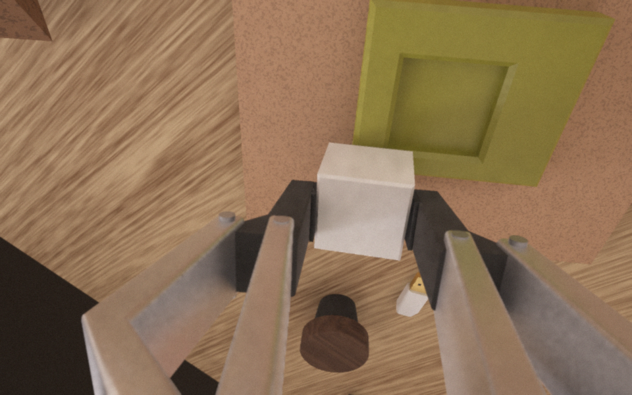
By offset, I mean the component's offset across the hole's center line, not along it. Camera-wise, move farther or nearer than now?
Nearer
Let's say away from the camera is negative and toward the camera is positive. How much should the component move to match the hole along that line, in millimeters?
+23.3 mm
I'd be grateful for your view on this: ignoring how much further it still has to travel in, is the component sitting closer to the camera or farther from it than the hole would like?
farther
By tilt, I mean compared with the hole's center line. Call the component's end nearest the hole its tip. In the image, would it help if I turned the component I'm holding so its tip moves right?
No
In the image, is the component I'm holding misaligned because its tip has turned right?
Yes
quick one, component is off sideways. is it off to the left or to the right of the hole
to the left
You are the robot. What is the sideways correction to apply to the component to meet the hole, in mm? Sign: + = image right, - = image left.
+34.5 mm
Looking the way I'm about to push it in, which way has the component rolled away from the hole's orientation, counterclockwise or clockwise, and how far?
Counterclockwise, 2°.
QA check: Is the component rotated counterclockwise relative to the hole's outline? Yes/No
Yes
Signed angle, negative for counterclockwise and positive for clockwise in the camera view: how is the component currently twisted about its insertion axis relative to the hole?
-2°
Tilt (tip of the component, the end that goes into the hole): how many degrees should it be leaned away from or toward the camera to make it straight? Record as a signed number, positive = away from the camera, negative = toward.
-5°
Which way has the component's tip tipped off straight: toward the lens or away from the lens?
Away from the lens, by 5°.
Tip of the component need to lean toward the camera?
Yes
